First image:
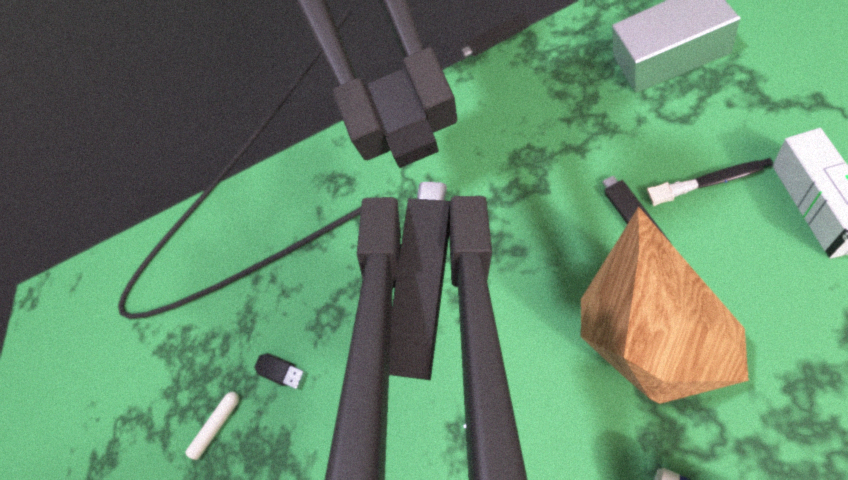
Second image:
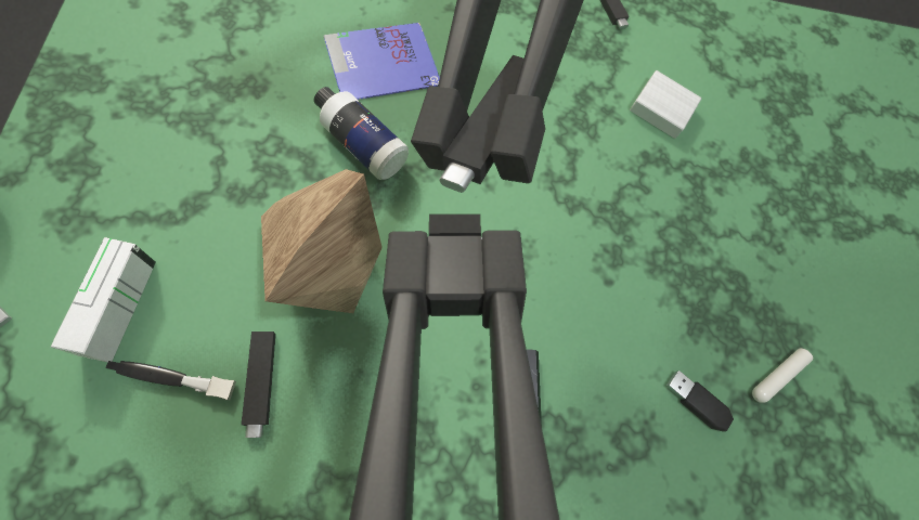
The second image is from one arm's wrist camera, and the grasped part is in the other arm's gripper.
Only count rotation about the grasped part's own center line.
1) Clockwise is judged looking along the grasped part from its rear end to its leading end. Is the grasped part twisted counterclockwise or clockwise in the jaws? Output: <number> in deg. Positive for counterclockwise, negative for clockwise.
+7
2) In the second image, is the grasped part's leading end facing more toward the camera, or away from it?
Toward
